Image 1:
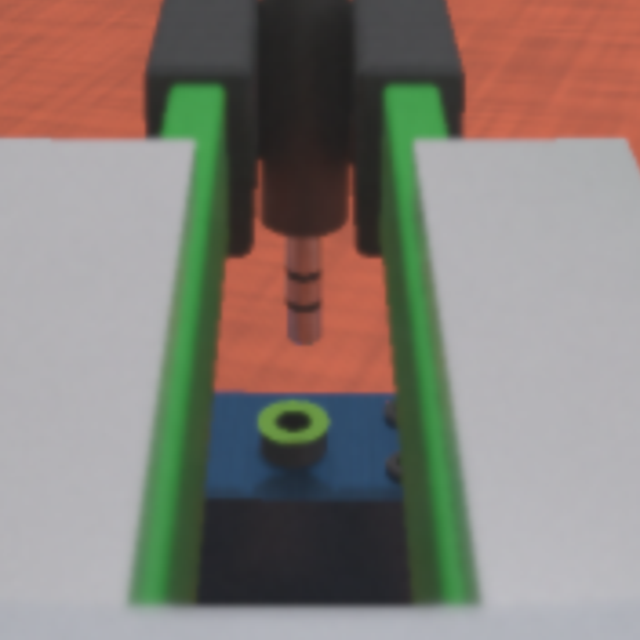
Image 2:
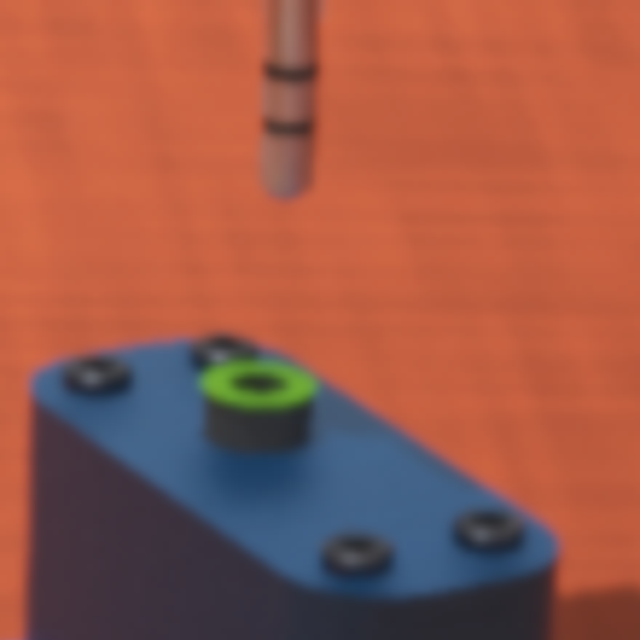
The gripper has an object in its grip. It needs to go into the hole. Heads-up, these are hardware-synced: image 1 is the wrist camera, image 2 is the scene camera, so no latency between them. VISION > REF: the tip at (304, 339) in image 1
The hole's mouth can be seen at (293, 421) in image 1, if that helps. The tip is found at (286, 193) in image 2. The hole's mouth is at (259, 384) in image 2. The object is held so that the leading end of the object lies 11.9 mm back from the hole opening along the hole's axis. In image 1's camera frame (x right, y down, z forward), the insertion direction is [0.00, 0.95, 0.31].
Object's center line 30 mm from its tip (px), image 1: (304, 61)
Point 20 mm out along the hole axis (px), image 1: (292, 258)
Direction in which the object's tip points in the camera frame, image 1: [0.00, 0.95, 0.31]
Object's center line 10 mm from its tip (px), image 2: (292, 38)
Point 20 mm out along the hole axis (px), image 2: (271, 77)
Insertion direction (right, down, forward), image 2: [-0.02, 0.86, 0.51]
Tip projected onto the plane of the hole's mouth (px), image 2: (278, 373)
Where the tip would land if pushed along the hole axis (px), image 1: (304, 433)
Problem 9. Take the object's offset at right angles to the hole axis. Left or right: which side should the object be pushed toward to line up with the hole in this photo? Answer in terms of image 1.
left
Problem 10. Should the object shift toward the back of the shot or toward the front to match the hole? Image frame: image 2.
Toward the front
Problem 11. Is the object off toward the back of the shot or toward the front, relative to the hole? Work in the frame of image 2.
Toward the back
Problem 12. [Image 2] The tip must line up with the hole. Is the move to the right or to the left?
Left
